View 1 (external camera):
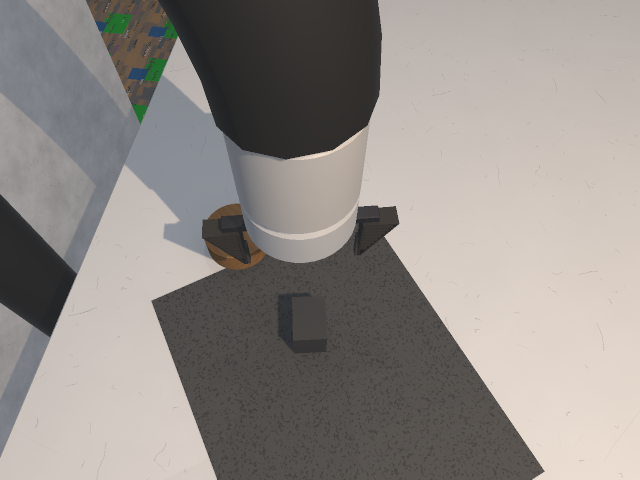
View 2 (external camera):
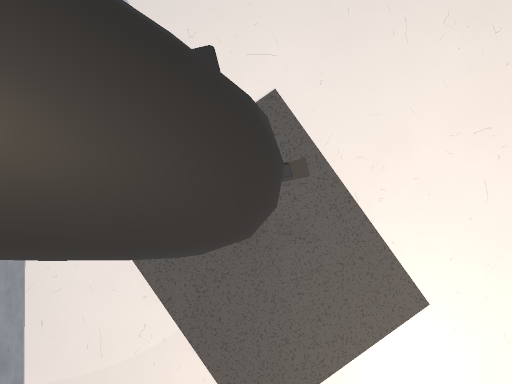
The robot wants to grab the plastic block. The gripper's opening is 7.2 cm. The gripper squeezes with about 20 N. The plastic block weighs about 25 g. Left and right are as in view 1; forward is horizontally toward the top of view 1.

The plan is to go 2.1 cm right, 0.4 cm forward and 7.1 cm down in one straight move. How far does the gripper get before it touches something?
All the way
